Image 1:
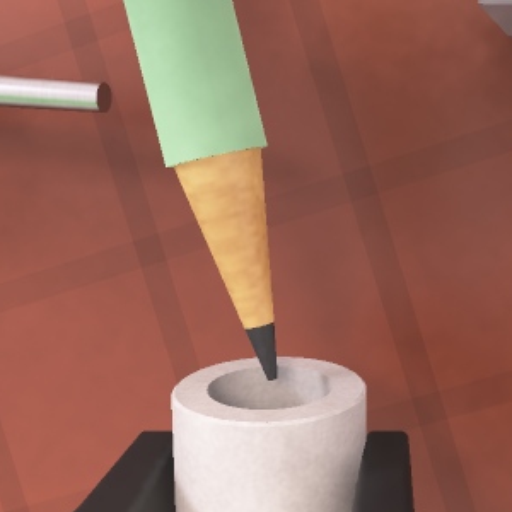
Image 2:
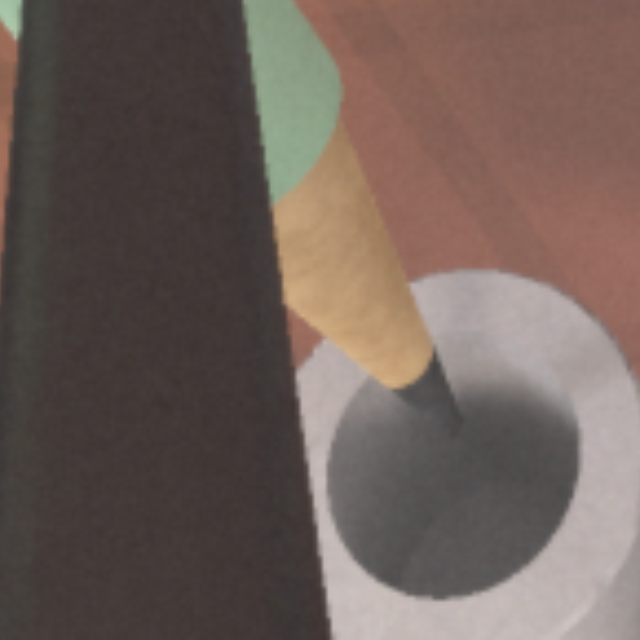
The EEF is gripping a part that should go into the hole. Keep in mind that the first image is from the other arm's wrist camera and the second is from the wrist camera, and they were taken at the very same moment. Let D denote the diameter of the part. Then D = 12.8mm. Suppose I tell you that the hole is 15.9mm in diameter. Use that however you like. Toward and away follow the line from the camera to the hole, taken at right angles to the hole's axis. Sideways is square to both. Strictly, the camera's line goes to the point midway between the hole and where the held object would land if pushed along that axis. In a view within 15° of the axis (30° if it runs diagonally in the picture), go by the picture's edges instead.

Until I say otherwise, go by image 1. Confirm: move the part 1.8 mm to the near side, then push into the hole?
No. Swing the part's back end 13 degrees right and 10 degrees to the near side, pivoting on its leading end. Then make that move, and push it straight in.

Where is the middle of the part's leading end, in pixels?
[272, 379]

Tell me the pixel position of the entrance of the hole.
[270, 386]

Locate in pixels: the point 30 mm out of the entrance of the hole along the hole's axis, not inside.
[267, 154]

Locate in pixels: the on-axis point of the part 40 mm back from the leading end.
[197, 75]

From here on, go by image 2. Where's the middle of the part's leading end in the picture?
[454, 426]

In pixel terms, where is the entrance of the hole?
[453, 460]

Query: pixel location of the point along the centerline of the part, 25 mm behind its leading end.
[274, 179]

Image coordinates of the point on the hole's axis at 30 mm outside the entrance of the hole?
[348, 207]

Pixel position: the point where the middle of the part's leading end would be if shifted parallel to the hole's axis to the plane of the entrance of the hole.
[455, 429]

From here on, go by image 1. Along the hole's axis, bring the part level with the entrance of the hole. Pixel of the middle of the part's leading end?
[272, 381]

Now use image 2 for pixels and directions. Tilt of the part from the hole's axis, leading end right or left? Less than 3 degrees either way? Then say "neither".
right

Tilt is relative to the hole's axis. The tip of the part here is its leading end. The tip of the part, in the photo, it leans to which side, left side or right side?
right
